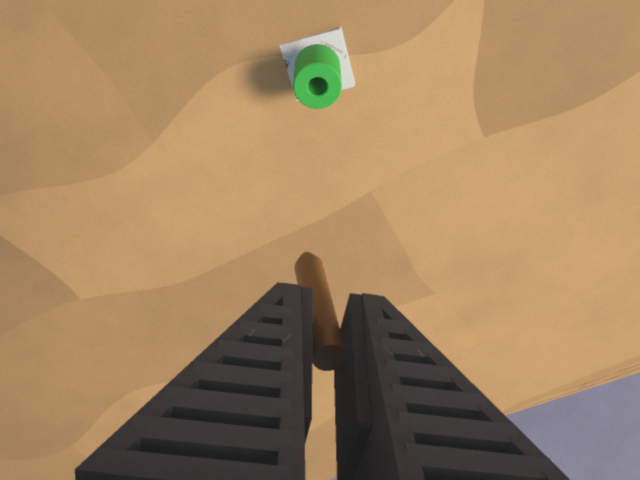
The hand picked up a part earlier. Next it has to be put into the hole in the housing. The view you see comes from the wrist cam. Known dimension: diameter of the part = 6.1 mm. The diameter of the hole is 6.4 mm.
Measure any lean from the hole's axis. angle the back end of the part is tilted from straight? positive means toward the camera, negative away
+5°

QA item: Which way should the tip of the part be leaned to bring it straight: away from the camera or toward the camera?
The tip should be leaned 5° toward the camera.

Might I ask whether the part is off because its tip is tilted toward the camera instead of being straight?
No

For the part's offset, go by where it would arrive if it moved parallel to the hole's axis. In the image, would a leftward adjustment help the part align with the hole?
No

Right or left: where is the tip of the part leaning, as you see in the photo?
left

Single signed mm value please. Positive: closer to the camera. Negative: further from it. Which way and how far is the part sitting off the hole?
-1.6

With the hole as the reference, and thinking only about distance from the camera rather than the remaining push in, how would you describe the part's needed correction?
Closer to the camera

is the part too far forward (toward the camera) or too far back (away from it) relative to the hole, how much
too far back, 1.6 mm
